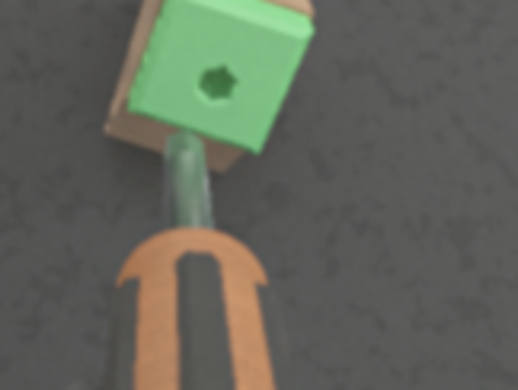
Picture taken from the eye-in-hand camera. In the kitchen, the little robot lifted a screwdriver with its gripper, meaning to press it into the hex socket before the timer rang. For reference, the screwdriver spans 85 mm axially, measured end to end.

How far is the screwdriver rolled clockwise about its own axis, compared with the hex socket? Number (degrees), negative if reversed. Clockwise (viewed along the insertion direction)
-10
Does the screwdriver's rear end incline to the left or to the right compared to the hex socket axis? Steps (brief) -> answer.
Tip at (183, 147)
50 mm back along its center line: (192, 308)
If it were straight, that would be at (181, 338)
The difference has a component of 12.6 px to the right
At about 8.25 px/mm, that's 12.6 / 8.25 = 1.5 mm
Its rear end leans asin(1.5 / 50) = 2° that way, so its tip points to the left
Final answer: right
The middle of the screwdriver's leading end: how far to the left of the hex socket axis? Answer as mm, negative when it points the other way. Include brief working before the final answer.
Tip at (183, 147), hex socket at (216, 85)
Gap along the axis ≈ 22.7 mm
Pushed straight in, it lands at (183, 94)
Its miss has a component of 33.5 px to the left
Scale that way ≈ 5.04 px/mm
Offset = 33.5 / 5.04 = 6.6 mm
Final answer: +6.6
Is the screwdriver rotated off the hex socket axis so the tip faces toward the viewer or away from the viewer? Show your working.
If it were straight, the screwdriver would be seen about 28° from end-on
It's seen about 23° from end-on
Its rear end leans 28 - 23 = 5° toward the viewer, so its tip points away from the viewer
Final answer: away
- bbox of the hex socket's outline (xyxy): [198, 68, 235, 102]
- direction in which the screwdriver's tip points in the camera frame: [0.05, -0.27, 0.96]
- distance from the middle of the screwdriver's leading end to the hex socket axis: 6.8 mm
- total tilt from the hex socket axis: 5°
